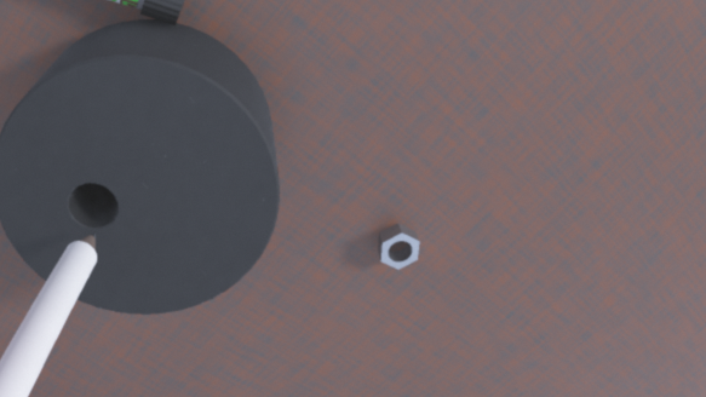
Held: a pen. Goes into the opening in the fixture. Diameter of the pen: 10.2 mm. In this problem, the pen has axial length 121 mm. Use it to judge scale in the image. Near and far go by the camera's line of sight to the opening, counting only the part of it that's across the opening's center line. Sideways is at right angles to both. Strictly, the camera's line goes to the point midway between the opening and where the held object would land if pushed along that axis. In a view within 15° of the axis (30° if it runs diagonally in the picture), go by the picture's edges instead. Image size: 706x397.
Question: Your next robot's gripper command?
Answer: Swing the pen's back end 6 degrees to the right, pivoting on its leading end. Shift the pen 3.4 mm to the left and 6.6 mm toward the viewer. Then push it straight in.

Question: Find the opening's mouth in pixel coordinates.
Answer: (92, 206)

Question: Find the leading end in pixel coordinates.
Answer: (93, 234)

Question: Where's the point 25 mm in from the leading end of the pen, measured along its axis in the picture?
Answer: (69, 277)

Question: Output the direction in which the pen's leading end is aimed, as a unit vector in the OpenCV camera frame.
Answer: [0.07, -0.53, 0.84]

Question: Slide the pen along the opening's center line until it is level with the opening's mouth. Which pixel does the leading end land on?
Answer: (96, 225)

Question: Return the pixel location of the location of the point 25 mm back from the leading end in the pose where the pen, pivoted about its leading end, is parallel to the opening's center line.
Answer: (78, 278)

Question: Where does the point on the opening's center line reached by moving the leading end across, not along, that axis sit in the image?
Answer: (89, 214)
